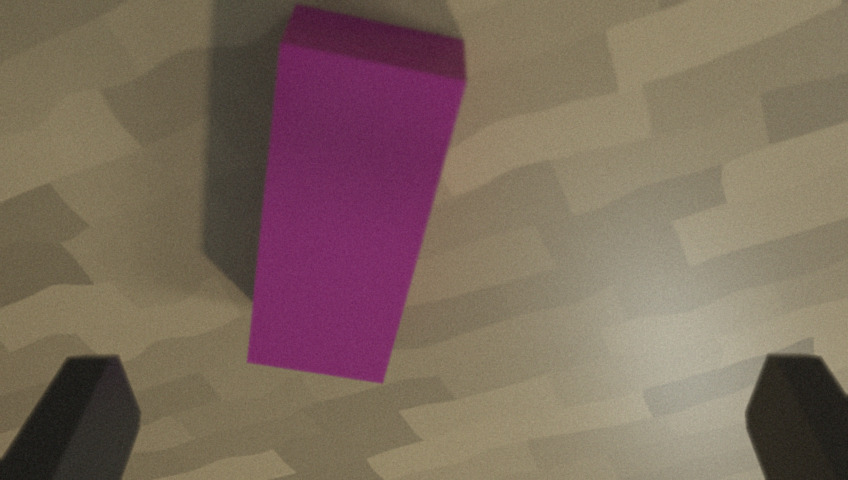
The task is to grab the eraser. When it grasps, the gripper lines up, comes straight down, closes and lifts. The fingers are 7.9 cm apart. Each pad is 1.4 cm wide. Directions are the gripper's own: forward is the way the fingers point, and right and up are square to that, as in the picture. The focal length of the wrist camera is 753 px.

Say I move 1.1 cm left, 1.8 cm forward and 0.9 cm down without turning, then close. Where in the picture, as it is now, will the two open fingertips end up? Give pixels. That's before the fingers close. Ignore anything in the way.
(113, 335) and (629, 334)

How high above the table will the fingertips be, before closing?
1.9 cm

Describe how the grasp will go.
The fingers miss it, and close on air.

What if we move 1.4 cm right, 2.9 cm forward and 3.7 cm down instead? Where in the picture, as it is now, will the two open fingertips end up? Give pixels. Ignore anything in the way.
(302, 396) and (725, 396)

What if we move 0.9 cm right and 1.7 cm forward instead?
(232, 294) and (783, 293)

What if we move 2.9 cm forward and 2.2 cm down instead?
(214, 338) and (668, 337)
